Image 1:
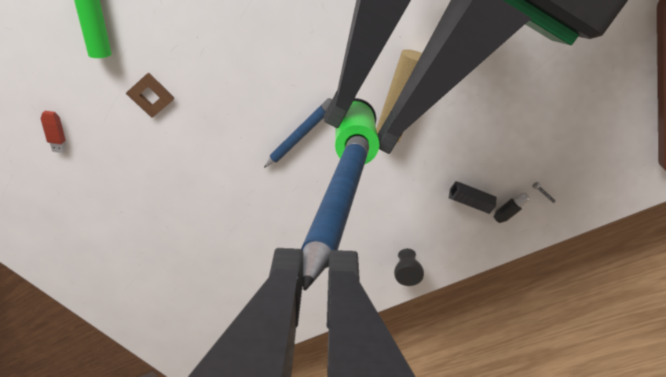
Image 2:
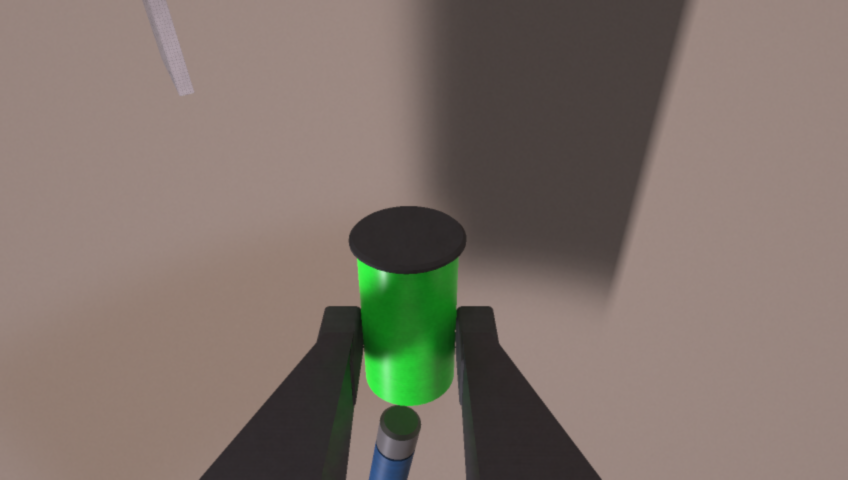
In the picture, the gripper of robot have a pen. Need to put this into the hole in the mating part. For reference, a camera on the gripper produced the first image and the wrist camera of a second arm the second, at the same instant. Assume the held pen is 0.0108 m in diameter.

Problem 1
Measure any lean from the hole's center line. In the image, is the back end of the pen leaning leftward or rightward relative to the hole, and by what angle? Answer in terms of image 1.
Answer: Leftward, 10°
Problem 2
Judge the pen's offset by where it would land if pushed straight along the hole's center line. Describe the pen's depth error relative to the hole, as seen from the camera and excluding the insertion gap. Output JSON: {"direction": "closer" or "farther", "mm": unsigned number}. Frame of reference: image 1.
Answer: {"direction": "closer", "mm": 5.1}
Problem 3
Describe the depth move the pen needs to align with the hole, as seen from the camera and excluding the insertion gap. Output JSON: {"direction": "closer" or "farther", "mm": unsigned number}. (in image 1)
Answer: {"direction": "farther", "mm": 5.1}
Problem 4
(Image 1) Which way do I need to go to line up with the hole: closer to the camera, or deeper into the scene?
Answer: Deeper into the scene.
